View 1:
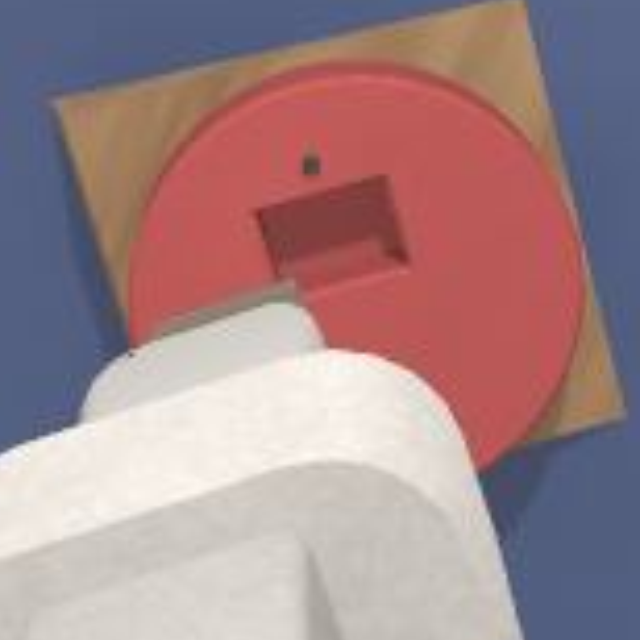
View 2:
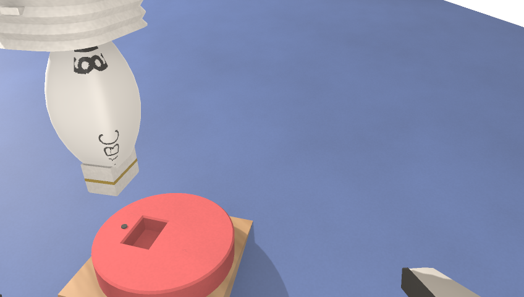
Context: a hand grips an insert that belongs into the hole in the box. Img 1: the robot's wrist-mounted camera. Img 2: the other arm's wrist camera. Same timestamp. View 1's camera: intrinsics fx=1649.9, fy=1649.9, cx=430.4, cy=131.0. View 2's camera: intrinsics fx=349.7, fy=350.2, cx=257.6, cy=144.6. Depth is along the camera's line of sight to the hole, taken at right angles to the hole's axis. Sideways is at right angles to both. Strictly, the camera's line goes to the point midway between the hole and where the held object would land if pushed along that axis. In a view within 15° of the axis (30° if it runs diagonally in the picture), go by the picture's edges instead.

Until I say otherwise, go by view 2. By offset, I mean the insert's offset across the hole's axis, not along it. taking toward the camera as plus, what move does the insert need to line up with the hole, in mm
-6 mm
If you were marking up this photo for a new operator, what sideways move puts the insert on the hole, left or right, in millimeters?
Right, 6 mm
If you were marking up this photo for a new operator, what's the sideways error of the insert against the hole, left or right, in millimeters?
Left, 6 mm
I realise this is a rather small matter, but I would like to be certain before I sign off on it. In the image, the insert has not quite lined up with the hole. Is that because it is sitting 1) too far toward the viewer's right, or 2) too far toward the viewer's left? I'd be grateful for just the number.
2
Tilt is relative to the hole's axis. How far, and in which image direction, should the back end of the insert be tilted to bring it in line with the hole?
1.6° to the right
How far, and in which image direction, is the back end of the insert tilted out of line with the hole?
1.6° to the left
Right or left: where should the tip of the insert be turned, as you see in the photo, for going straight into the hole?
left
